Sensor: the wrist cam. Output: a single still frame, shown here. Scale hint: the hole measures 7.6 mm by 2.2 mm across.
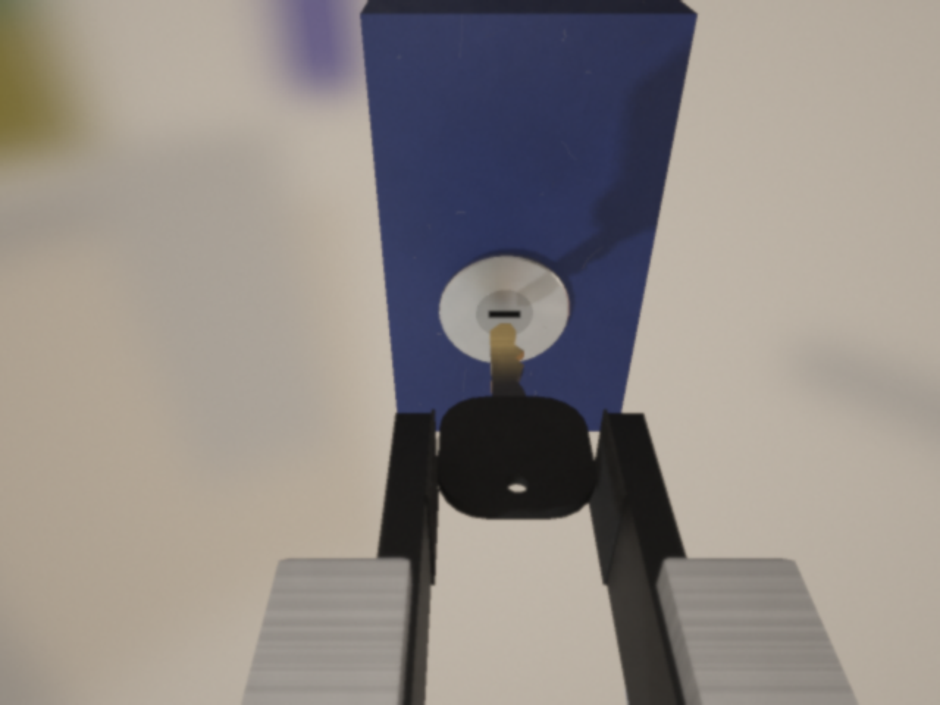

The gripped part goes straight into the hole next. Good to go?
Yes. It's lined up and straight, so guide it straight in.

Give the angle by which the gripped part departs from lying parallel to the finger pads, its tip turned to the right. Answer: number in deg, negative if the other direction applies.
0

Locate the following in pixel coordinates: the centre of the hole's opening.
(504, 314)

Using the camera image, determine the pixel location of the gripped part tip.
(505, 326)

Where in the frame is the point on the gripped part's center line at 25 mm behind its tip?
(510, 399)

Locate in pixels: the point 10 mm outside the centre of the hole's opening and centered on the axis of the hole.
(506, 339)

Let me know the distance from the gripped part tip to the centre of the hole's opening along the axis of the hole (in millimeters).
4.9 mm

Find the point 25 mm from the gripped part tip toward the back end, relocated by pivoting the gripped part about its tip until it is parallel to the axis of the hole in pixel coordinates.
(510, 400)

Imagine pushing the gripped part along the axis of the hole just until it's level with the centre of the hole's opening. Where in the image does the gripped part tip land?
(504, 314)
